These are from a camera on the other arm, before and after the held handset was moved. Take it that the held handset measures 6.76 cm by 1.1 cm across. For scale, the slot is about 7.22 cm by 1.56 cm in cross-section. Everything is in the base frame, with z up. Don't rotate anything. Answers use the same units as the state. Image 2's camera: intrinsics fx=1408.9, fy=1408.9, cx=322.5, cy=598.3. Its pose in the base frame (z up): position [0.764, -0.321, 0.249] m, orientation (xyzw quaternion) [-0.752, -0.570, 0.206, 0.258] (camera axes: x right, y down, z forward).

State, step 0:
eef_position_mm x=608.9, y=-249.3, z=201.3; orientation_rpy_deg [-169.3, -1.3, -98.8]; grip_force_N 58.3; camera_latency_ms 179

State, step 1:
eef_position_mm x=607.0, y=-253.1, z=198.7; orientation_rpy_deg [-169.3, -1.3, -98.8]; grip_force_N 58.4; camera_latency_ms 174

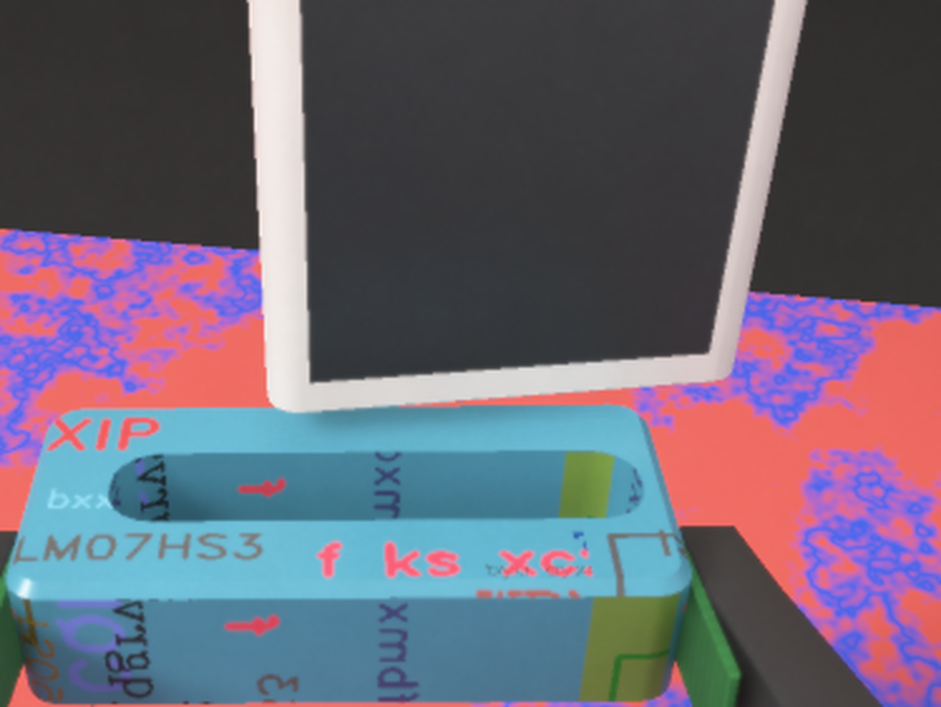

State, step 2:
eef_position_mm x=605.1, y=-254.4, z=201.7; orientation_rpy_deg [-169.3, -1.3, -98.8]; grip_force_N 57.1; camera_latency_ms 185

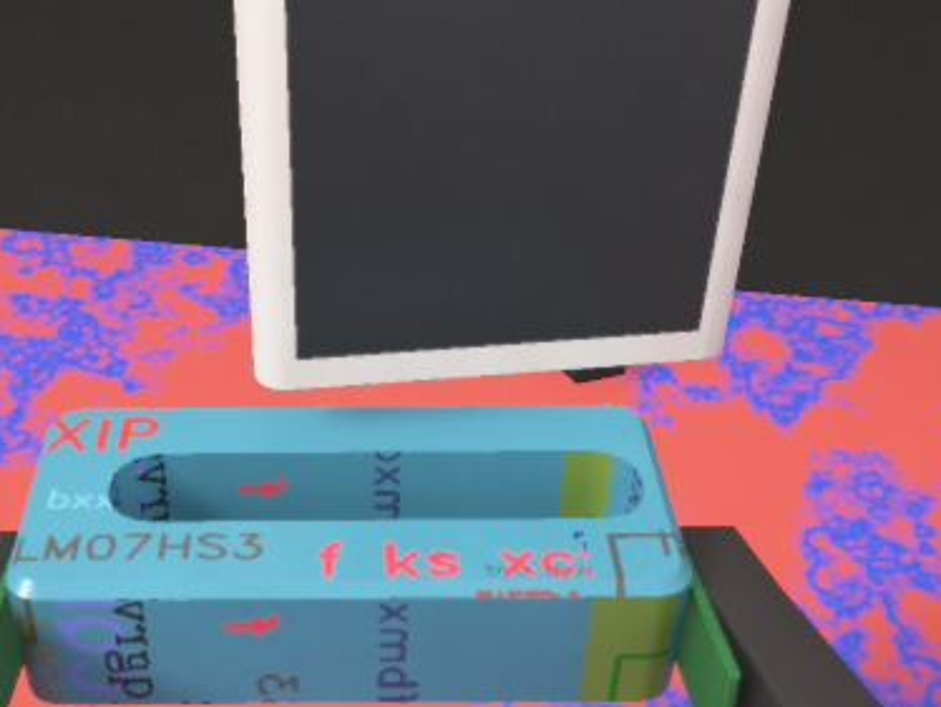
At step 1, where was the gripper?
x=607.0, y=-253.1, z=198.7
